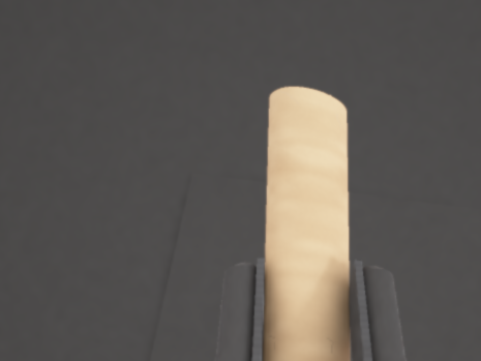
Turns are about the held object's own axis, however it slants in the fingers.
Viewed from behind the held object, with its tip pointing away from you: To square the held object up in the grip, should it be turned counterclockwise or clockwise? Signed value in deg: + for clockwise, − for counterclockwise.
-22
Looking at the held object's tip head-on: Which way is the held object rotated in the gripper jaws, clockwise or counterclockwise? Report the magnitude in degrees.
22 degrees counterclockwise
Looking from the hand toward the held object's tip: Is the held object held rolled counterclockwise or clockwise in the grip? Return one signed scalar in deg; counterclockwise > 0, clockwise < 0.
-22
